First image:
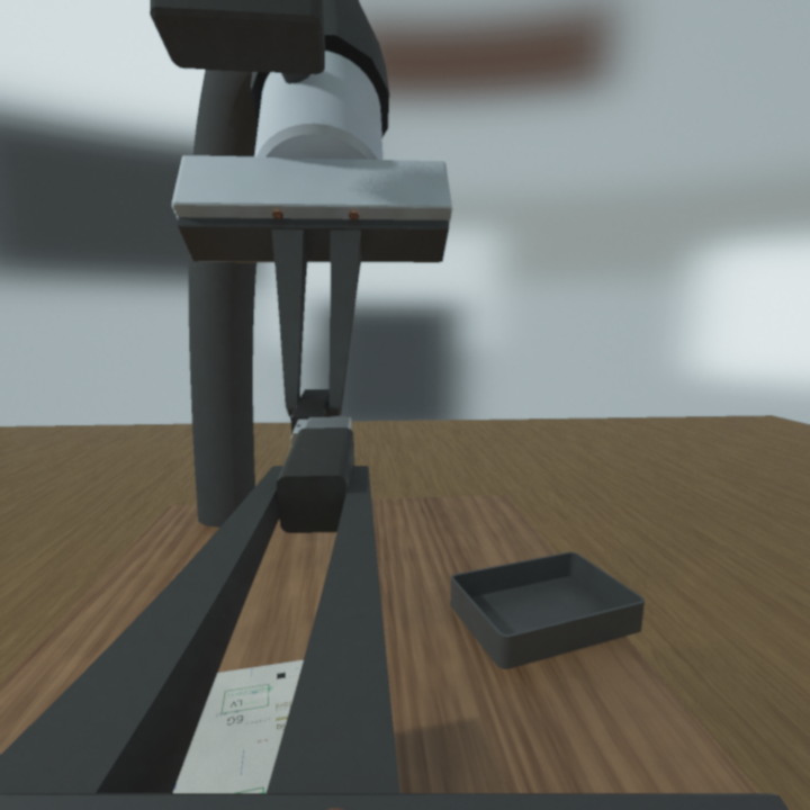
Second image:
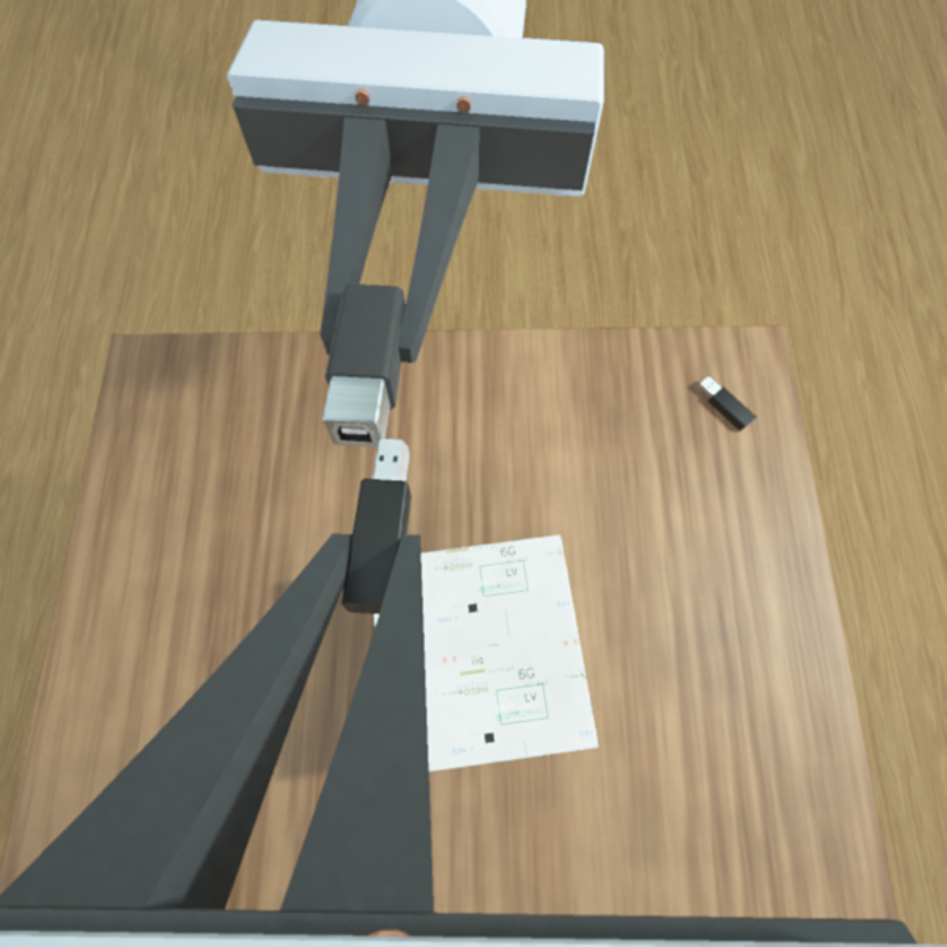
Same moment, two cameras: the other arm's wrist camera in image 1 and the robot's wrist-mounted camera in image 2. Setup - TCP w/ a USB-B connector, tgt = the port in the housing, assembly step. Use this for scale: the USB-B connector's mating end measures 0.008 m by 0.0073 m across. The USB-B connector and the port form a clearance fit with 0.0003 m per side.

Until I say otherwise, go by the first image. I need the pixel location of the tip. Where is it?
x=302, y=442
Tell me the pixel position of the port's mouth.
x=331, y=435
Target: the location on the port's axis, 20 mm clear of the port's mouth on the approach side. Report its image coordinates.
x=336, y=414
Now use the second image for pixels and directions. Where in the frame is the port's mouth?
x=354, y=434
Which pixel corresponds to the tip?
x=392, y=445
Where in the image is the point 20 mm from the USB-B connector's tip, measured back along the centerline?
x=382, y=516
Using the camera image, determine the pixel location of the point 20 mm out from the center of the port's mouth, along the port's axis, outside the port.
x=341, y=505
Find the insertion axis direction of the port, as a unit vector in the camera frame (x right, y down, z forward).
[0.06, -0.90, 0.44]
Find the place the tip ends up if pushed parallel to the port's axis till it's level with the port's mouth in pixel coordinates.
x=393, y=441
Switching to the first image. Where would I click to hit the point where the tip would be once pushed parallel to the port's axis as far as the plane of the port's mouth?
x=301, y=443
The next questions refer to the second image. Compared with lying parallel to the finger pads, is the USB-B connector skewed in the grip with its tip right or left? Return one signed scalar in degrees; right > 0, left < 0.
+2.8
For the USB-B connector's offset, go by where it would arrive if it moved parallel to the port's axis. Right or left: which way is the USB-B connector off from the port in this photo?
It's off to the right.
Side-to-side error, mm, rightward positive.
10.3 mm
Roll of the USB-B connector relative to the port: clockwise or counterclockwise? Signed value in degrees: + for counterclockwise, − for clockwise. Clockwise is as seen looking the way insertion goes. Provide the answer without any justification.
+0.2
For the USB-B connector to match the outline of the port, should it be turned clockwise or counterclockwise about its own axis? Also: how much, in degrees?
0.2 degrees clockwise
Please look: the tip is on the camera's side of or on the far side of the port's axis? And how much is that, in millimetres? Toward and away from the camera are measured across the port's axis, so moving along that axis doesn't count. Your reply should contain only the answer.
0.5 mm to the far side
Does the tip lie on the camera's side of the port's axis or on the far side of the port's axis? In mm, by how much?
0.5 mm to the far side
